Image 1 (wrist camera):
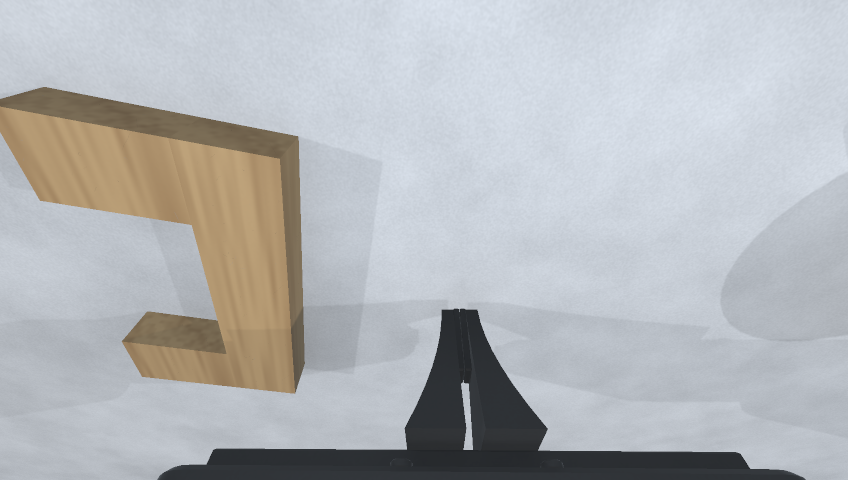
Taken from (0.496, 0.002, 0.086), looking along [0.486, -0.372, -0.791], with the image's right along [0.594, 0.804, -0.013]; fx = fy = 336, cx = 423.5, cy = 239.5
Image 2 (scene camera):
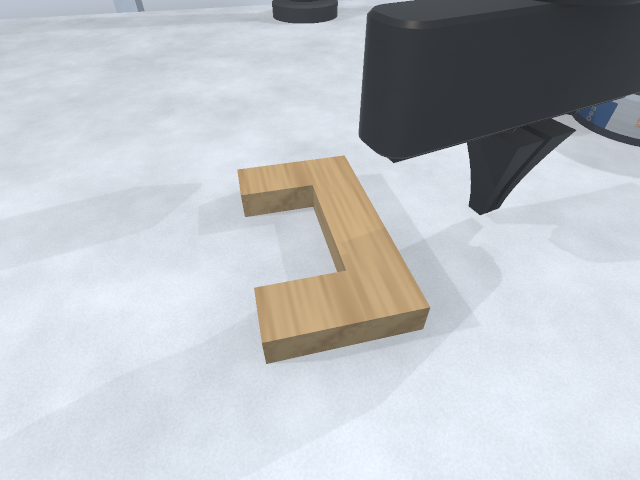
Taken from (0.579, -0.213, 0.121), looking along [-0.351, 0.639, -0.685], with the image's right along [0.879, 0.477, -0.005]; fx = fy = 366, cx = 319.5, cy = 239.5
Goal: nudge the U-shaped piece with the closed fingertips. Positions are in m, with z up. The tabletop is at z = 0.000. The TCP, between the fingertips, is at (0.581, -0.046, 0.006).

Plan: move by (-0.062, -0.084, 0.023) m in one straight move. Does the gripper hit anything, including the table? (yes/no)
no
